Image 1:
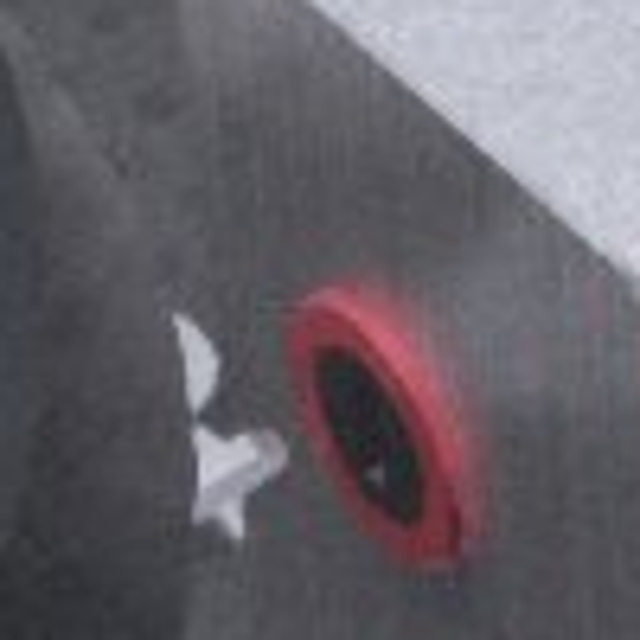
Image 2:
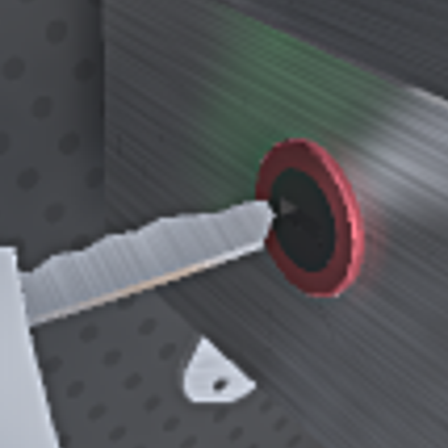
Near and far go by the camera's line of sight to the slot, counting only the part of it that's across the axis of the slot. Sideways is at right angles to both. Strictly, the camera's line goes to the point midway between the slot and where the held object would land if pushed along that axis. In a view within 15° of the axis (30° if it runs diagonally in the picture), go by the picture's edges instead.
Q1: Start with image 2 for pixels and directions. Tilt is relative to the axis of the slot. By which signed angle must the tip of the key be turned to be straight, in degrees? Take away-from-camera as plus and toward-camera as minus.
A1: +4°
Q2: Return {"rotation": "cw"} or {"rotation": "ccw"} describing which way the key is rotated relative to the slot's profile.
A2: {"rotation": "cw"}
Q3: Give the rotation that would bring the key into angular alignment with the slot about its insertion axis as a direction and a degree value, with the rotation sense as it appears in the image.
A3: anticlockwise 25 deg
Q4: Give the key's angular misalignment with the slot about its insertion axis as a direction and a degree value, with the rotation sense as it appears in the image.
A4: clockwise 25 deg
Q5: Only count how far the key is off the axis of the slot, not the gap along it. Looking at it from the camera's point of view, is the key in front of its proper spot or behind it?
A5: front
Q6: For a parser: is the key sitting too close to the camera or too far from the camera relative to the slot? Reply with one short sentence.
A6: It is too close to the camera.
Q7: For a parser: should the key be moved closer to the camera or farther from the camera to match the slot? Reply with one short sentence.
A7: It should be moved farther from the camera.
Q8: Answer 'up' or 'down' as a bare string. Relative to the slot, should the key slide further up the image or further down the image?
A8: down
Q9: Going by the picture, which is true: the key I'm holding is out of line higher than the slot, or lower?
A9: higher
